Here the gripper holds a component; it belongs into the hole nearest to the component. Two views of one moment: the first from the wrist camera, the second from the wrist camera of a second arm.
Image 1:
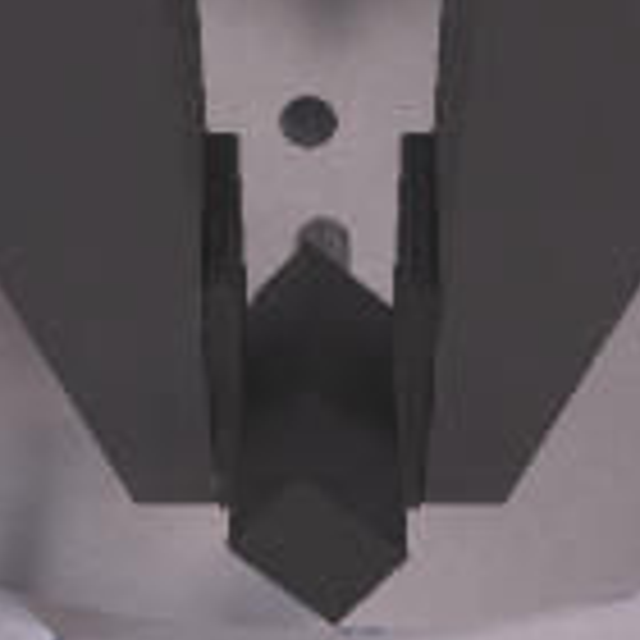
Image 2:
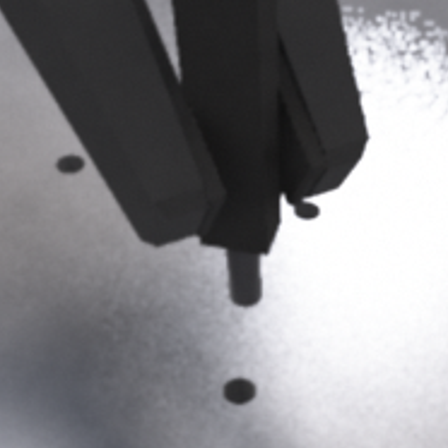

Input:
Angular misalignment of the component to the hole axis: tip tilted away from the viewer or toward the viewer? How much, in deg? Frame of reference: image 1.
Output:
away, 4.2°
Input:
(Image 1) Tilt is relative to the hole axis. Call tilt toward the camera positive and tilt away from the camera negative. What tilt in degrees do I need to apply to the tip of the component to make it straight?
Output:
+4.2°
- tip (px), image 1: (322, 241)
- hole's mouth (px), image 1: (308, 122)
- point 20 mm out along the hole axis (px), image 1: (305, 256)
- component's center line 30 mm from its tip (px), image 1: (319, 463)
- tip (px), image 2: (246, 296)
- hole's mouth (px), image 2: (239, 391)
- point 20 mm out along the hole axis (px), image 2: (235, 283)
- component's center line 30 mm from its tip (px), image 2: (230, 68)
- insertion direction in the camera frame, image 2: [-0.04, 0.61, 0.79]
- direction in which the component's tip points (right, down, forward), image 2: [0.00, 0.66, 0.75]
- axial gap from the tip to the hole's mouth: 18 mm
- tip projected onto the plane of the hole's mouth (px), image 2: (248, 389)
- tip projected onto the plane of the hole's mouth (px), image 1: (323, 124)
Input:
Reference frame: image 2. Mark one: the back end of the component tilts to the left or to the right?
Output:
left
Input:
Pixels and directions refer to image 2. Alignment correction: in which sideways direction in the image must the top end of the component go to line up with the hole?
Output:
Right
